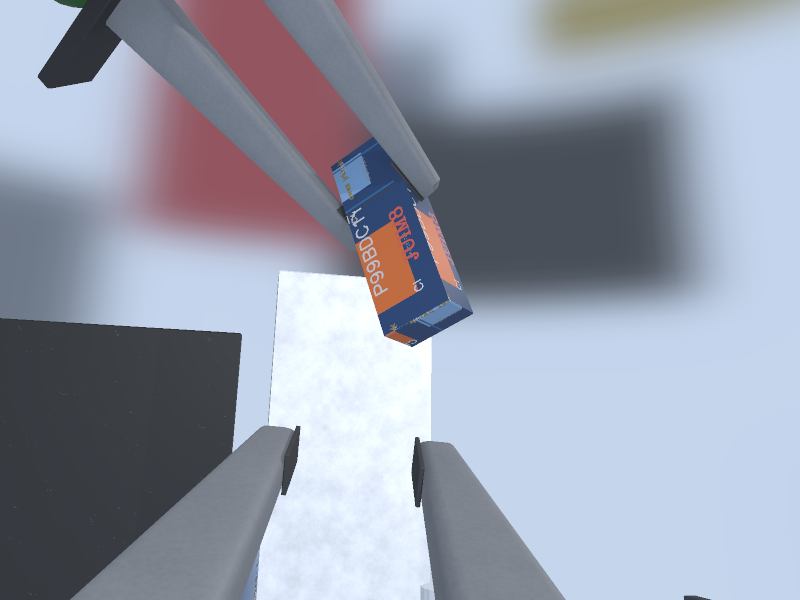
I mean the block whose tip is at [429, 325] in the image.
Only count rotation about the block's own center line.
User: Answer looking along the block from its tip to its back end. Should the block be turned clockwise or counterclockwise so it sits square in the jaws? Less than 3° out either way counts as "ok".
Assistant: Counterclockwise
